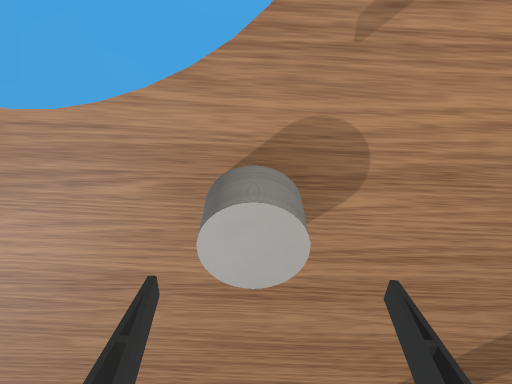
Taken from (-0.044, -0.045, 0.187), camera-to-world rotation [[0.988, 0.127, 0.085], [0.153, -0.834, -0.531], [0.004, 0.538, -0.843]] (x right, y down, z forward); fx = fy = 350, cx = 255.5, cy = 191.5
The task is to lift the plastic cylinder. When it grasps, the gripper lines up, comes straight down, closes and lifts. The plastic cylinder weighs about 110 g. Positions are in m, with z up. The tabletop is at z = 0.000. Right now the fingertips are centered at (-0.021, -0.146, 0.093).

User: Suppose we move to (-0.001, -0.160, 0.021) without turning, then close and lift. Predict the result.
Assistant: A finger hits the plastic cylinder on the way in.
